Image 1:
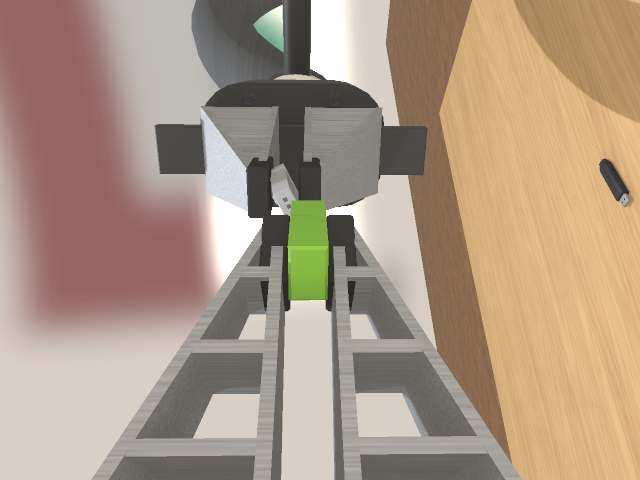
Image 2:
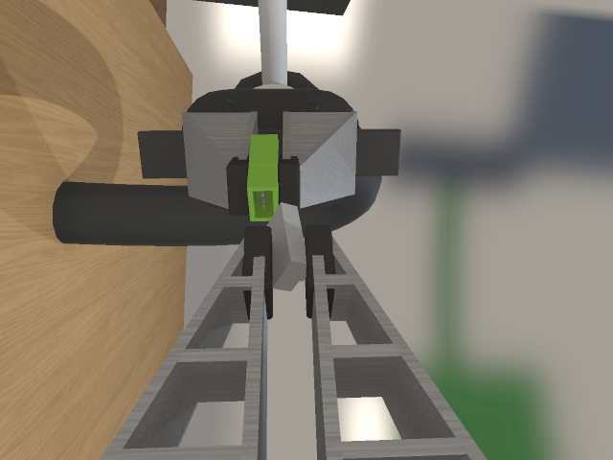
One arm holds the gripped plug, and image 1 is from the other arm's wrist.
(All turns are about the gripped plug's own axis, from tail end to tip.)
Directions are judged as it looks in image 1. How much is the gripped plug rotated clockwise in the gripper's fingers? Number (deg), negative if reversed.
-25.9
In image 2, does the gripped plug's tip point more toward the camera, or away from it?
away
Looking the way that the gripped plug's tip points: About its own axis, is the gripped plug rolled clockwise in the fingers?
yes
